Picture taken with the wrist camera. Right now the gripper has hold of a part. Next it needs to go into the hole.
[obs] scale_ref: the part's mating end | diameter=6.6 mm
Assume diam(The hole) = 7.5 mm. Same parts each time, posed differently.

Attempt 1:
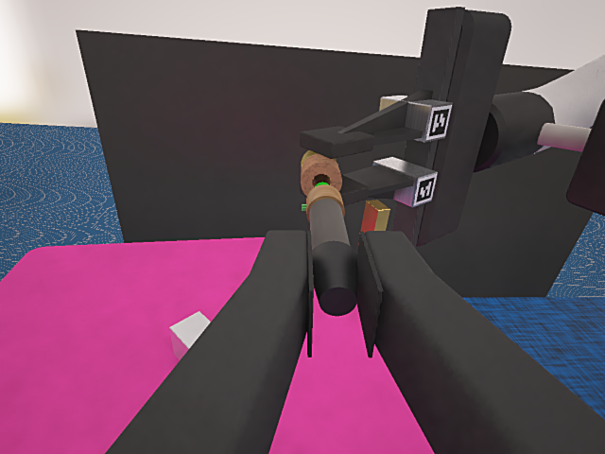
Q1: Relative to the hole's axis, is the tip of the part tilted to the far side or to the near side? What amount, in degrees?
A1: 0 degrees

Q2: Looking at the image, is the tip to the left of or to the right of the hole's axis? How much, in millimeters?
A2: 0.0 mm

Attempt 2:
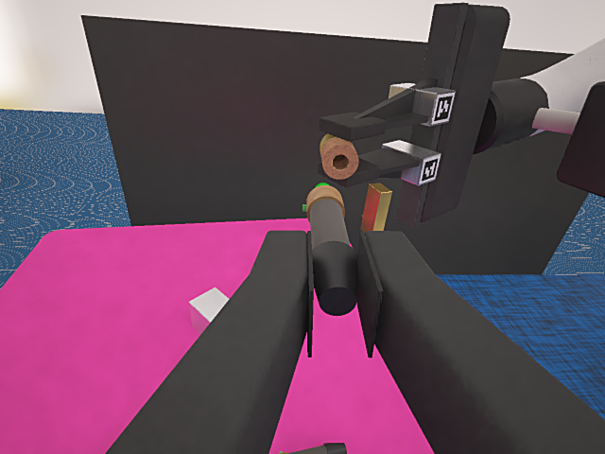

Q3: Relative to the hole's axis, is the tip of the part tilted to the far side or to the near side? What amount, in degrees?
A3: 3 degrees to the far side

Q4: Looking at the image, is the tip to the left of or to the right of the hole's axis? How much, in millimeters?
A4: 10.1 mm left

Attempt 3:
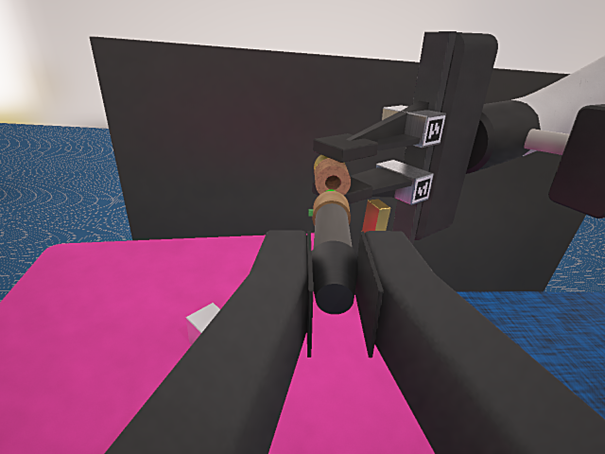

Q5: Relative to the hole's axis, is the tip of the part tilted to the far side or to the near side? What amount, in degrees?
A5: 4 degrees to the far side

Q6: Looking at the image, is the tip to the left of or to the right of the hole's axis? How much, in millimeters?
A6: 2.2 mm left
